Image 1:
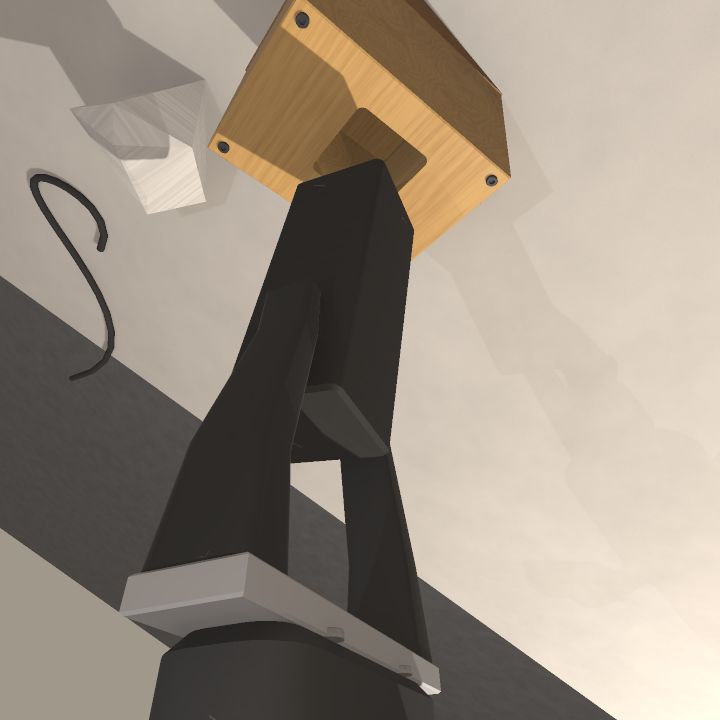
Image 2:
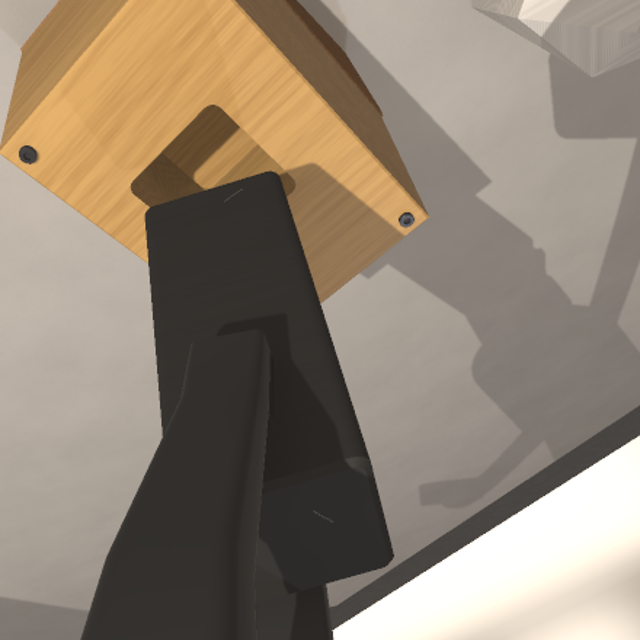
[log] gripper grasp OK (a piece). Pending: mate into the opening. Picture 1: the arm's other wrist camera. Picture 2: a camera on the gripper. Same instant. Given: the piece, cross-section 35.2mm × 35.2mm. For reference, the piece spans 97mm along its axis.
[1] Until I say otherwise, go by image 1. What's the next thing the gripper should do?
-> Roll the piece 29 degrees anticlockwise, as seen from its rear end. Shift the piece 1.7 mm to the right. Then guide it straight in.
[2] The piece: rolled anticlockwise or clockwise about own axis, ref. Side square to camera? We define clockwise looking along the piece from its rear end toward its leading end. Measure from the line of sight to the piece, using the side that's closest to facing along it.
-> anticlockwise
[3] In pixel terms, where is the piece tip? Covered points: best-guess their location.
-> [357, 208]
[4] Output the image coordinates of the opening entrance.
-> [369, 164]
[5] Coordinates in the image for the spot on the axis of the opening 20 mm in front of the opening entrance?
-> [364, 192]
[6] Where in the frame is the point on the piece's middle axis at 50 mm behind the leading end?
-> [335, 304]
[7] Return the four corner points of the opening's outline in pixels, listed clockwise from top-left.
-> [361, 104], [430, 160], [375, 214], [310, 167]
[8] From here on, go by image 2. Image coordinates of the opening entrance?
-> [214, 186]
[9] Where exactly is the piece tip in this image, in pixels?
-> [229, 244]
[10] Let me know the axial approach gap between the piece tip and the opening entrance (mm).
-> 29.9 mm
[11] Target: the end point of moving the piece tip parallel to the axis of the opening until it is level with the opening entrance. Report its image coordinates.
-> [220, 186]
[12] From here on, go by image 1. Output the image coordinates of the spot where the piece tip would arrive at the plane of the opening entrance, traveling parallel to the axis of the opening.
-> [364, 164]
